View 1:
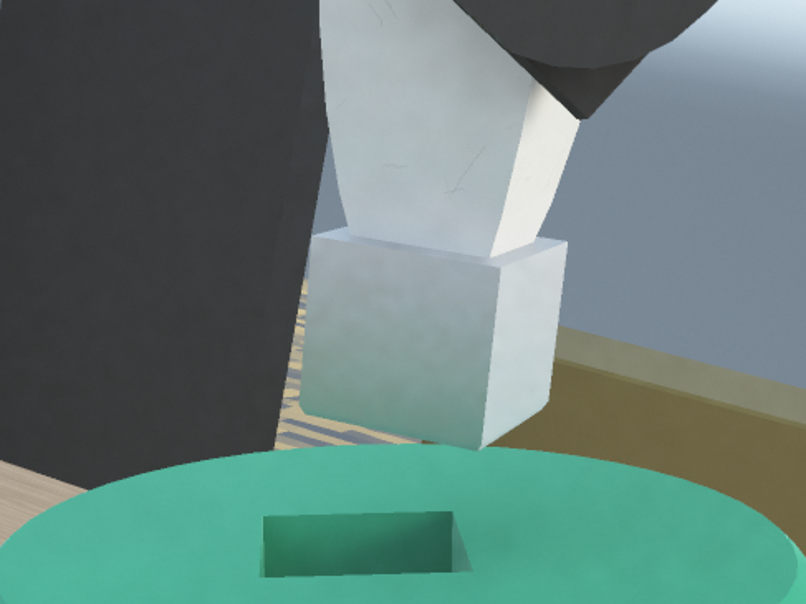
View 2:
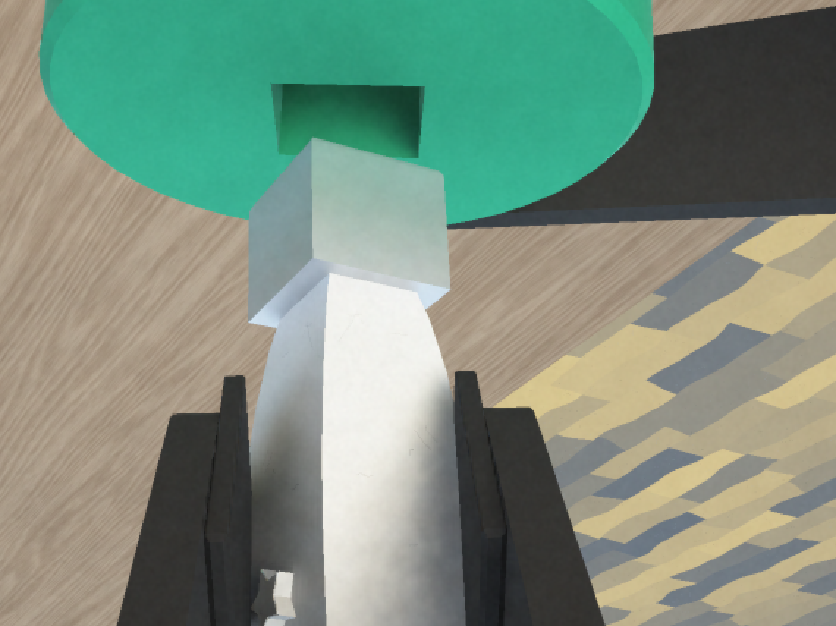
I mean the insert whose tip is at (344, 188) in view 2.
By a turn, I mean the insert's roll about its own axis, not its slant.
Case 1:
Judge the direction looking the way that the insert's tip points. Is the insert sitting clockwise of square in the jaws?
Yes

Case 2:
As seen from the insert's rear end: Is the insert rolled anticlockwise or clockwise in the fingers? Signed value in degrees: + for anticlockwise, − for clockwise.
-27.8

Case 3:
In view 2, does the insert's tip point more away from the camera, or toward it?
Away

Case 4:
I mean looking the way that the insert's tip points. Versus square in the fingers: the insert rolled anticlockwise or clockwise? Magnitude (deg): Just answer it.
Clockwise, 27.8 degrees
